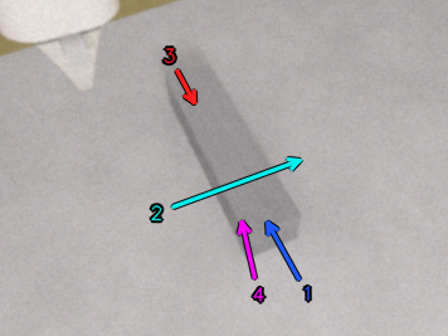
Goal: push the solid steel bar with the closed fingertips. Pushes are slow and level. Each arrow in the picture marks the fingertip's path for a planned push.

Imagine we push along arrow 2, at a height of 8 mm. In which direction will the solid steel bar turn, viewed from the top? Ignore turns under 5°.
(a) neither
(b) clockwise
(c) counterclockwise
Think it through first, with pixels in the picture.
The push goes from [173, 206] to [299, 160].
In the picture, it goes mostly right.
The center of mass is at [225, 149]. Projected to the push's height, it's at [225, 155].
The push's line passes below the center of mass.
Pushing right, below the center of mass, turns it counterclockwise.
Answer: c
